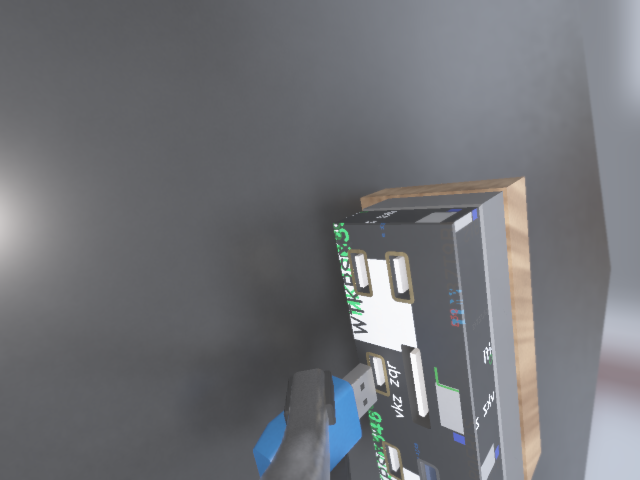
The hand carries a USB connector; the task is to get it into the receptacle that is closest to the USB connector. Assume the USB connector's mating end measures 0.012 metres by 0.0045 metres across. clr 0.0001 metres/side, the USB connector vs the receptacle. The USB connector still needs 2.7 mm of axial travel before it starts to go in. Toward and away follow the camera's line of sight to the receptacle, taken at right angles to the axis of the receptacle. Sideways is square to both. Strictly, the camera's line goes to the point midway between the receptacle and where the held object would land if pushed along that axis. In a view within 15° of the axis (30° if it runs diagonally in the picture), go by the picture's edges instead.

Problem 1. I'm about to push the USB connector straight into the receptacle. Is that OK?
Not yet. Move the USB connector 2.3 mm toward the viewer. Then slide it straight in.
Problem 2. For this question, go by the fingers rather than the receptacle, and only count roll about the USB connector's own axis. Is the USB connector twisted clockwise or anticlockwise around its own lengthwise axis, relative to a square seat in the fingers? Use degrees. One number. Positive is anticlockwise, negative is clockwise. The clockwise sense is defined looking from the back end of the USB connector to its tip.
0
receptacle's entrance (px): (377, 374)
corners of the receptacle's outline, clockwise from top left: (368, 354), (381, 358), (387, 393), (374, 388)
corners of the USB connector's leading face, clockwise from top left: (360, 362), (371, 366), (377, 400), (366, 395)
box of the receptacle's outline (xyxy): [368, 354, 387, 393]
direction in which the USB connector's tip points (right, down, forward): [0.67, -0.30, 0.68]
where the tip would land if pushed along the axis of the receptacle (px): (373, 376)
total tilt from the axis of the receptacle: 0°
